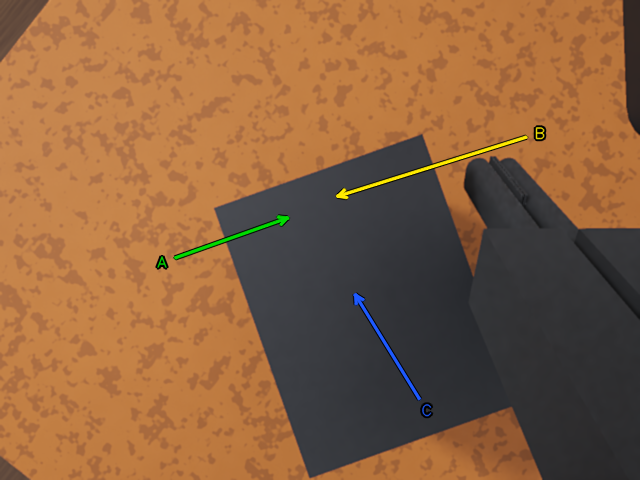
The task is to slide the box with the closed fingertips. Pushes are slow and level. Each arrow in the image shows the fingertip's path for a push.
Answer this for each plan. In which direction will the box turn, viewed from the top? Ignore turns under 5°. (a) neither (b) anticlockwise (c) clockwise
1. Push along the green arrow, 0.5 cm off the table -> c
